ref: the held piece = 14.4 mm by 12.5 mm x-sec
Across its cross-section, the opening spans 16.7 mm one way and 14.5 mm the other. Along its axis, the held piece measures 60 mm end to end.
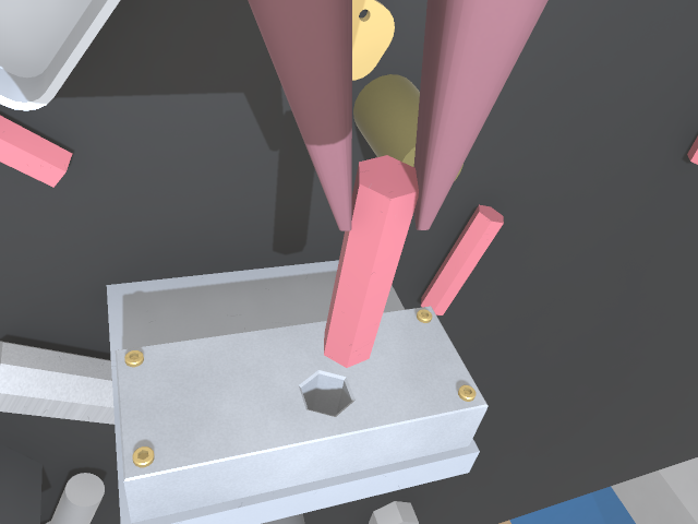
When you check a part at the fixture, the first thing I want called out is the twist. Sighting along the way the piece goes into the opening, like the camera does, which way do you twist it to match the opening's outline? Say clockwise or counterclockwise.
counterclockwise
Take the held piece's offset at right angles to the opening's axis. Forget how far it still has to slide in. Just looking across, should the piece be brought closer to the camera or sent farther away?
farther away
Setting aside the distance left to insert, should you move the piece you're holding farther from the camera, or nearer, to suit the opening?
Farther
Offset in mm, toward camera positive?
6.4 mm
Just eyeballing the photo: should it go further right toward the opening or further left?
It should go further left.
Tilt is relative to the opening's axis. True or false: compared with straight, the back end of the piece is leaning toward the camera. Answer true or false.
true
